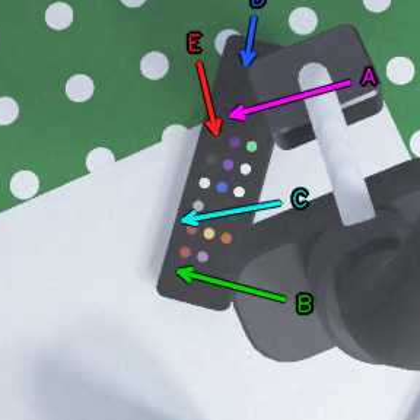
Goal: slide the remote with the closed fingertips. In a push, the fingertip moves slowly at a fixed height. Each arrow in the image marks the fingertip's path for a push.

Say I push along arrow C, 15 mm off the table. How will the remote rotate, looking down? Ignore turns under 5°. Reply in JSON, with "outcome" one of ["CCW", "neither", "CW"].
{"outcome": "CW"}
